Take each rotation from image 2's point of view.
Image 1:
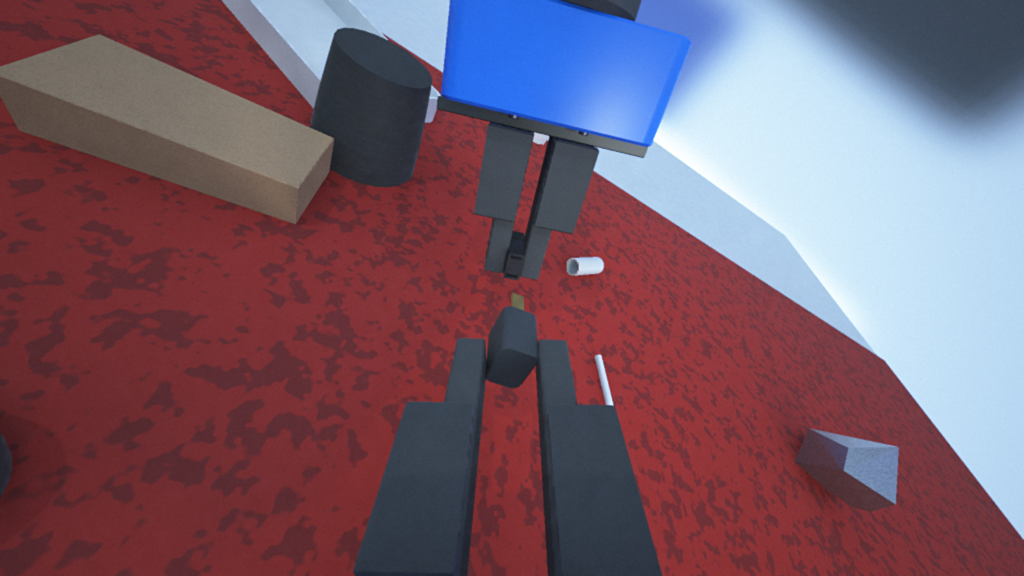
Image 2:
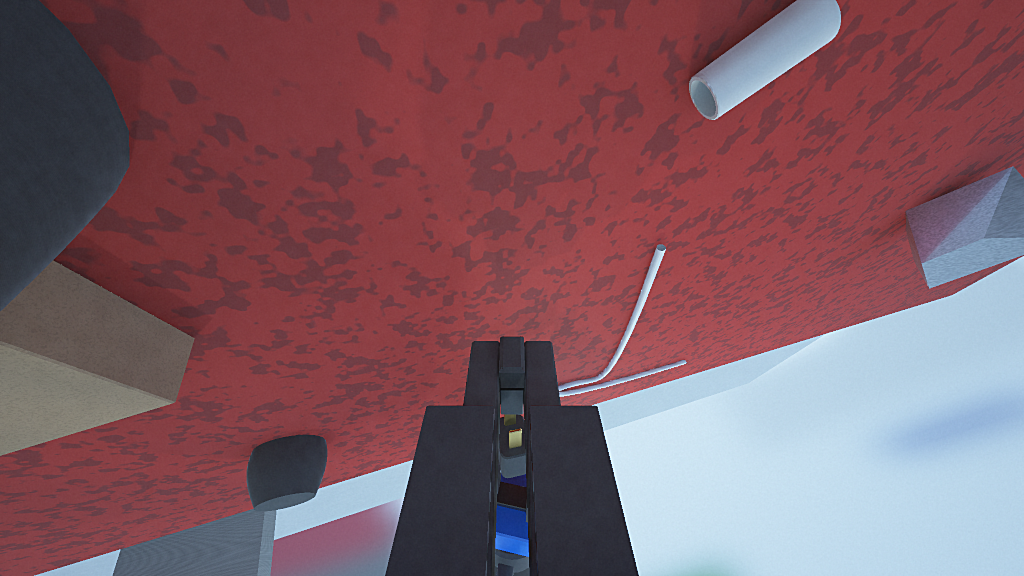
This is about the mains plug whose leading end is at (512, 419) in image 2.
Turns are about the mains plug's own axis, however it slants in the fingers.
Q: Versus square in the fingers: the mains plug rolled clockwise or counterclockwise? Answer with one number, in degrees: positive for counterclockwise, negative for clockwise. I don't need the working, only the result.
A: 23.7
